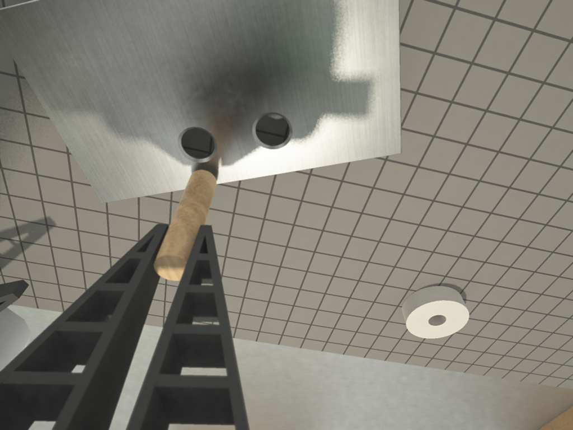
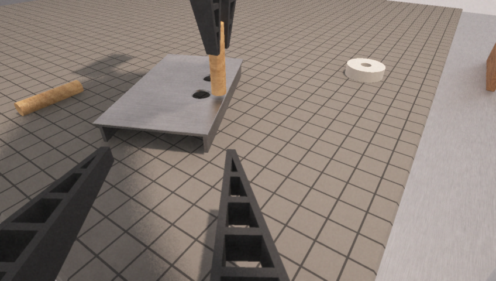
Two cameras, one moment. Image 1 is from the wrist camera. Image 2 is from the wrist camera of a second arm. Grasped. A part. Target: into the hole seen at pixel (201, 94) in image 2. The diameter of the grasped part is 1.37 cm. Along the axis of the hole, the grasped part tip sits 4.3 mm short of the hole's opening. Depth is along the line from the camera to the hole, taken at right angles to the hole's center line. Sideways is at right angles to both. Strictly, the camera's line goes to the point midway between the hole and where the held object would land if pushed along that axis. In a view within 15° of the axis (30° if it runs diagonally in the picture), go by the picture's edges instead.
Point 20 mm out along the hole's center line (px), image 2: [199, 74]
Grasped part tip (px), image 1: [203, 181]
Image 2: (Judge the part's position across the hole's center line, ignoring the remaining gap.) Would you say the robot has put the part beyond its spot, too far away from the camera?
No
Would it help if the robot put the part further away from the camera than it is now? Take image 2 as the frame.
Yes
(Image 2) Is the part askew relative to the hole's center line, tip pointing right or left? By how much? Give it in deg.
0.0°
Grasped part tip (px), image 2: [219, 92]
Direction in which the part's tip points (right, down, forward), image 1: [0.01, -0.61, 0.80]
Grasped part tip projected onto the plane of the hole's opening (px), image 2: [219, 96]
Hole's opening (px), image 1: [197, 145]
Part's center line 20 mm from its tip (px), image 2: [217, 72]
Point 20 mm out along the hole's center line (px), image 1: [188, 165]
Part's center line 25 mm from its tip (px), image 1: [192, 210]
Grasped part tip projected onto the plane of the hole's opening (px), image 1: [204, 177]
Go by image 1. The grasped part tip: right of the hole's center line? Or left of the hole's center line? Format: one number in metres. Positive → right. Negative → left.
+0.0090
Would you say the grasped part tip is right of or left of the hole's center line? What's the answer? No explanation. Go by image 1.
Right
